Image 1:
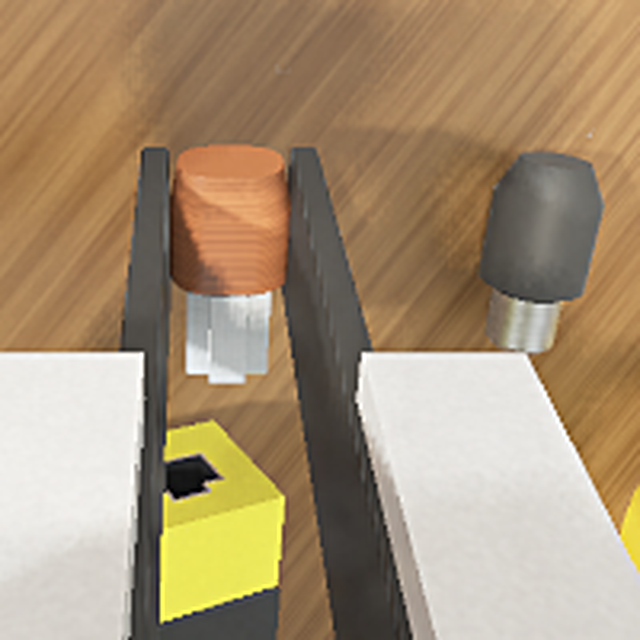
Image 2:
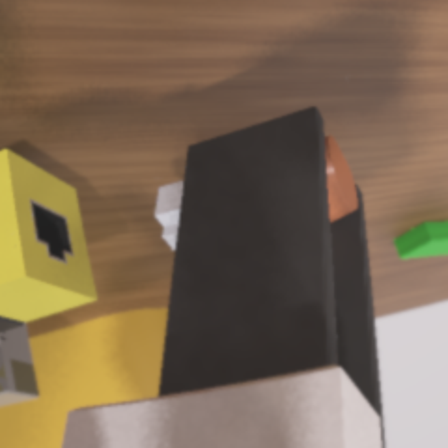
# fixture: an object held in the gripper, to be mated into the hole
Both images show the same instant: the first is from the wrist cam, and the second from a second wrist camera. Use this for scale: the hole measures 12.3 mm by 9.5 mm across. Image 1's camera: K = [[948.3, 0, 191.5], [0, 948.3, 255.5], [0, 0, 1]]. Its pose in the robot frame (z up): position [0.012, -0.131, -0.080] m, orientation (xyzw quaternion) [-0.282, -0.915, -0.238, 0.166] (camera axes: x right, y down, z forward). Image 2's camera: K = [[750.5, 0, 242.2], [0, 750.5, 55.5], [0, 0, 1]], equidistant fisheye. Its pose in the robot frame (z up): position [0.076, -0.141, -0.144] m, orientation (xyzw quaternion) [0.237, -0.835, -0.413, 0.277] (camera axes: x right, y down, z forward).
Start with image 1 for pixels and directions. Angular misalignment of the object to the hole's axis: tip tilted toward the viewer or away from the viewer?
Away

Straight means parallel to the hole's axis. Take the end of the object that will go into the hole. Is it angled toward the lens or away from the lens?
Away from the lens

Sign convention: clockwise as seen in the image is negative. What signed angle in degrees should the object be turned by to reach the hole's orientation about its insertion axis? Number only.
26

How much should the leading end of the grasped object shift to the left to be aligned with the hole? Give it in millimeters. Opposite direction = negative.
7.0

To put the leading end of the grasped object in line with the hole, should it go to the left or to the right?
Left
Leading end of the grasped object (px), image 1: [226, 361]
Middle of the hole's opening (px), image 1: [175, 474]
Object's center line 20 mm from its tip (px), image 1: [228, 244]
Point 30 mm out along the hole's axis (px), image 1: [181, 302]
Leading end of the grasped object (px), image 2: [171, 221]
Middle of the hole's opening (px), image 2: [52, 228]
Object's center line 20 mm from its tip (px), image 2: [274, 193]
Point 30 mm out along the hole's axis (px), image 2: [198, 174]
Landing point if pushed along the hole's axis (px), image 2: [71, 257]
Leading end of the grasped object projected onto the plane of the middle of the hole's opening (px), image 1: [219, 482]

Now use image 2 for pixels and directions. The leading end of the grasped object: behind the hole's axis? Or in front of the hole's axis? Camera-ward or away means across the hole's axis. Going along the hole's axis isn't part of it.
Behind

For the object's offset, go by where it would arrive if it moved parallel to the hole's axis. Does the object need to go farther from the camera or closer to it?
Closer to the camera, by 3.5 mm.

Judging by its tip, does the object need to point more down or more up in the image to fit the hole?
down

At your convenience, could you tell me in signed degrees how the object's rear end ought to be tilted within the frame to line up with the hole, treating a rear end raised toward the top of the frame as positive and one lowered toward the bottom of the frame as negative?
+4°
